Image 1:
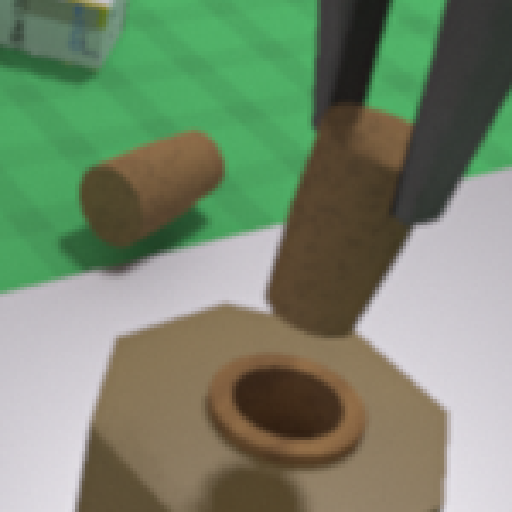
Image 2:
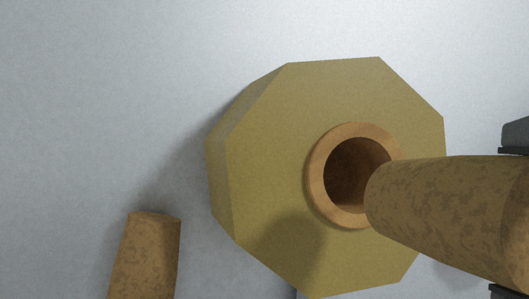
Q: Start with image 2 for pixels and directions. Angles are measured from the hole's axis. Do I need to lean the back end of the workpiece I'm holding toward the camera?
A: Yes.
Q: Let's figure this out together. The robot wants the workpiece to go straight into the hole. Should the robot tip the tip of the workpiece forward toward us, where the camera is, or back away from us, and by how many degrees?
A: Back away from us, 11 degrees.
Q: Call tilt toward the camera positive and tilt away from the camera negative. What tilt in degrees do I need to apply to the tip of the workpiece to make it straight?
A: -11°
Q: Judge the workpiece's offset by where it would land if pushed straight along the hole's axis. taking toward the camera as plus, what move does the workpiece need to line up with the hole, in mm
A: -2 mm
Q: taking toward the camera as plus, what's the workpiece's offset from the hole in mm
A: +2 mm
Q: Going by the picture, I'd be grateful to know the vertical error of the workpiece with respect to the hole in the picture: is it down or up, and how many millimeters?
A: Down, 4 mm
